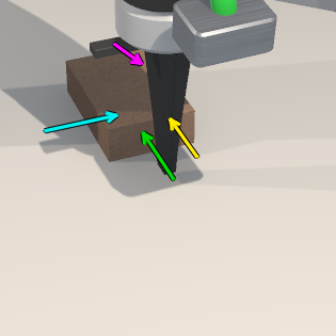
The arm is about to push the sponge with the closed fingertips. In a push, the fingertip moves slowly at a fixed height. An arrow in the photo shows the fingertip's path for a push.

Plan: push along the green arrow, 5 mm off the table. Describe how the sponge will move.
It slides along with almost no turn.

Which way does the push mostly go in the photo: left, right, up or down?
up
